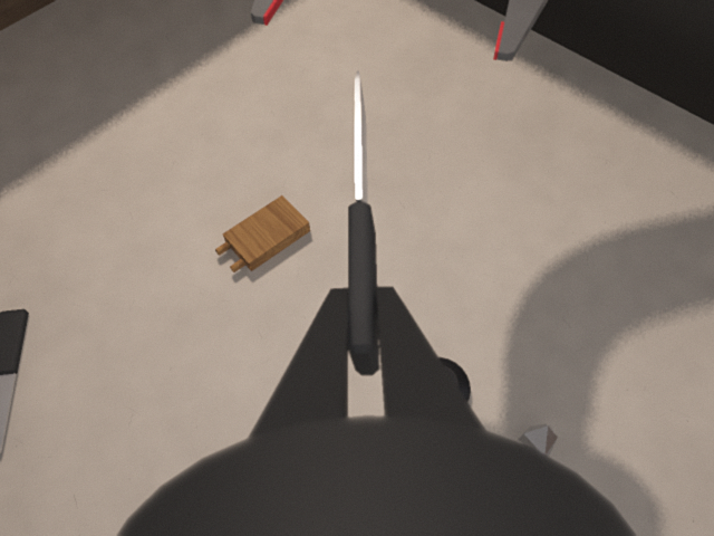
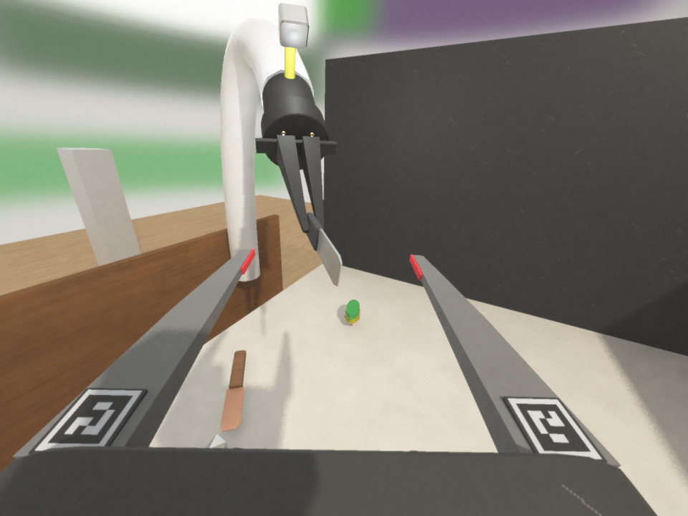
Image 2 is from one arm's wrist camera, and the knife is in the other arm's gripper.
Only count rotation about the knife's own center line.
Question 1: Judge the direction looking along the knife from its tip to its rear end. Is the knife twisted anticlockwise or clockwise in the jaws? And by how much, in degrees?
Clockwise, 6 degrees

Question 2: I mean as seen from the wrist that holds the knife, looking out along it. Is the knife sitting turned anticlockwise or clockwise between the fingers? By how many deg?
Anticlockwise, 6 degrees

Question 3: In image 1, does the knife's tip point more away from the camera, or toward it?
Away

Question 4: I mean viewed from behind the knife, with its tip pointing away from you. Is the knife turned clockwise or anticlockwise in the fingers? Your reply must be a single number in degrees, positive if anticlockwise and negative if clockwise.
6
